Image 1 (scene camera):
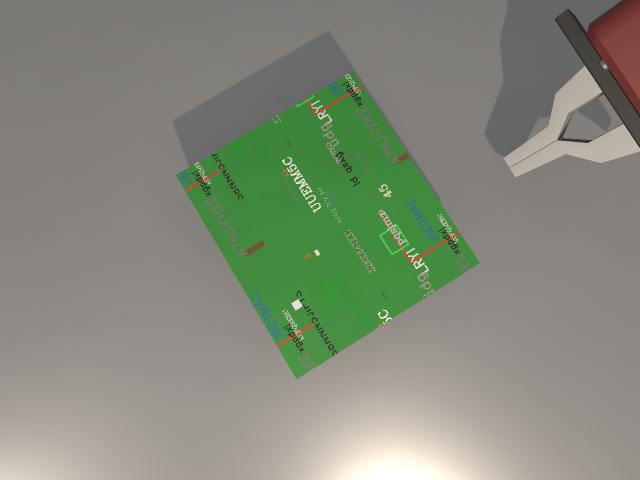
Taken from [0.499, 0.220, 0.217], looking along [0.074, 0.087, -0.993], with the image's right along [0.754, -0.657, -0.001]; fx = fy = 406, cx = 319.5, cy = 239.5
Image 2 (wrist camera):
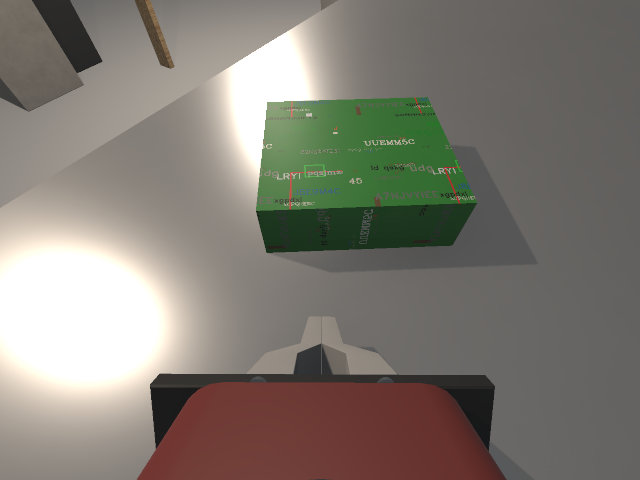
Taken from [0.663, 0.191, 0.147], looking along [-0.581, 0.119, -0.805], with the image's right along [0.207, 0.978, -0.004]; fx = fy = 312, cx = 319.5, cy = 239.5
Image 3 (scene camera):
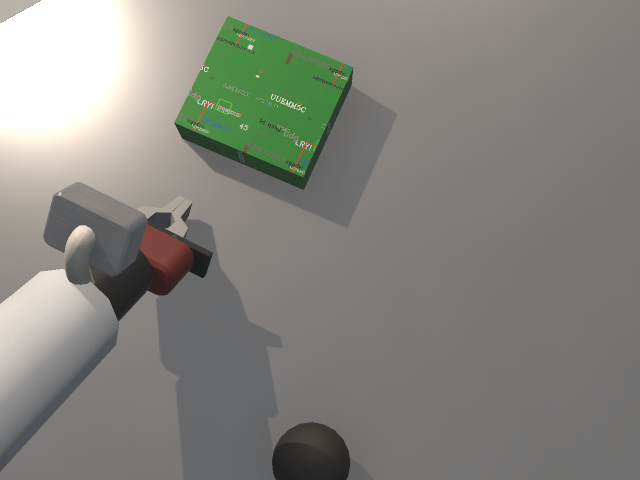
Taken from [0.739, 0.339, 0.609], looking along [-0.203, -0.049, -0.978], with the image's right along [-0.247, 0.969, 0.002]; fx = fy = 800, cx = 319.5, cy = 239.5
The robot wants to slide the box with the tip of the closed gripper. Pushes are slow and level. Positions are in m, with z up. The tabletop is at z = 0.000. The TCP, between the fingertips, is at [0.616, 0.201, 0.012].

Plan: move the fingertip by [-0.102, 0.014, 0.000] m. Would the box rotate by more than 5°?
Yes.

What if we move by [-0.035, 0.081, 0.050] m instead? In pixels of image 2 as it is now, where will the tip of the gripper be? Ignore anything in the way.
[497, 166]

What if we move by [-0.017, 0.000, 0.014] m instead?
[313, 283]

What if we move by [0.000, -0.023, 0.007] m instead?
[266, 337]

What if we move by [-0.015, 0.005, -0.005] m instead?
[326, 305]

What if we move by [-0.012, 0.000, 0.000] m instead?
[316, 308]

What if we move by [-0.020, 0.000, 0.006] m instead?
[312, 285]
